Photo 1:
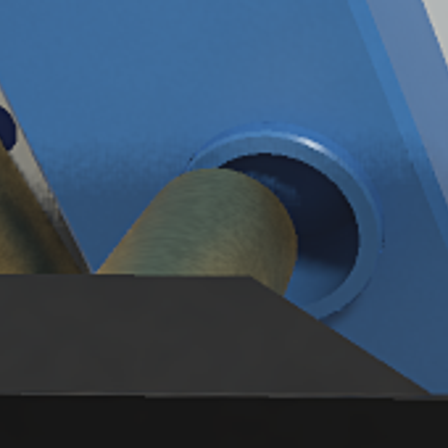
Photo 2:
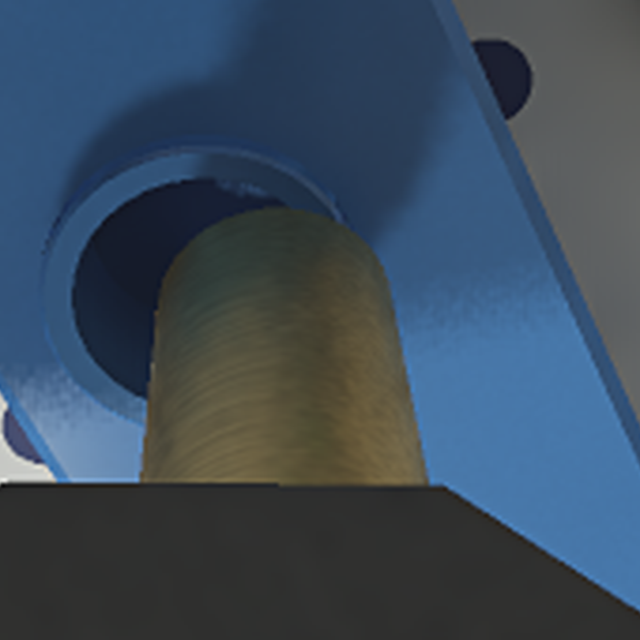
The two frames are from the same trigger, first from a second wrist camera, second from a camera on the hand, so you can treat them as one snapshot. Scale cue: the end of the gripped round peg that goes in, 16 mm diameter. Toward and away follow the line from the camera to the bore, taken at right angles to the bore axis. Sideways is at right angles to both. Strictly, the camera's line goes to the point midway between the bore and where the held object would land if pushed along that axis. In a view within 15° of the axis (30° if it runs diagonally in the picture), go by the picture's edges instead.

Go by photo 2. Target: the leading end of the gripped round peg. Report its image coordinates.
[276, 311]

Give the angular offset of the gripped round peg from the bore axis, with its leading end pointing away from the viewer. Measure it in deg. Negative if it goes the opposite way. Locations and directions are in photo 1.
5.1

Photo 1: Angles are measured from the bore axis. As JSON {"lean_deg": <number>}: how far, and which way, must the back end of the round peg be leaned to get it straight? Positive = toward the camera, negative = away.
{"lean_deg": -5.1}

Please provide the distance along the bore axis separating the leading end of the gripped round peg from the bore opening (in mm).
3

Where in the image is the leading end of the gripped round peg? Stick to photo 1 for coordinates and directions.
[219, 241]

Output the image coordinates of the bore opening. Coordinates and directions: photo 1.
[273, 232]

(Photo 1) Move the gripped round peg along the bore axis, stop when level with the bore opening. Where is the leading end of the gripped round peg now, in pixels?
[227, 226]

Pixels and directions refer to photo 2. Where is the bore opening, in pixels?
[204, 297]

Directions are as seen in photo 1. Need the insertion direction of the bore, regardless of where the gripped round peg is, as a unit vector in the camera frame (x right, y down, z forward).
[0.21, -0.31, 0.93]

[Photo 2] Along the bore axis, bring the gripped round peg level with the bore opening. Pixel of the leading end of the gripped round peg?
[274, 292]

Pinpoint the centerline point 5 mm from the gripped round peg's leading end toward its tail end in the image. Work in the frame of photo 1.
[206, 264]

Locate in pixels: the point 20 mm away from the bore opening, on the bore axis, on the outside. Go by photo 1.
[222, 353]

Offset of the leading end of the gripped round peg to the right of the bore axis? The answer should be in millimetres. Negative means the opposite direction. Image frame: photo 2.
5
